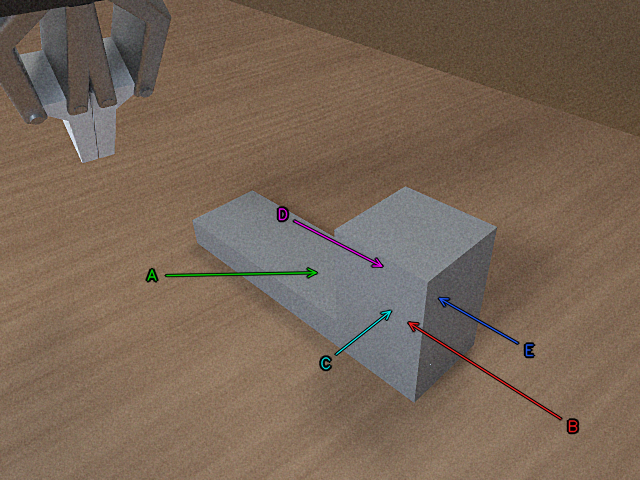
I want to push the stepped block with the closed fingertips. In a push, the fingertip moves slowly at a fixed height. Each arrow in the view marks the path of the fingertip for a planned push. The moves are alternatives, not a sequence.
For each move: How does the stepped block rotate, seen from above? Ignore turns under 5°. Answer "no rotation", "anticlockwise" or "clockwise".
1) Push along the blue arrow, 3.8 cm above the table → no rotation
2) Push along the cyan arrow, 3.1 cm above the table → anticlockwise
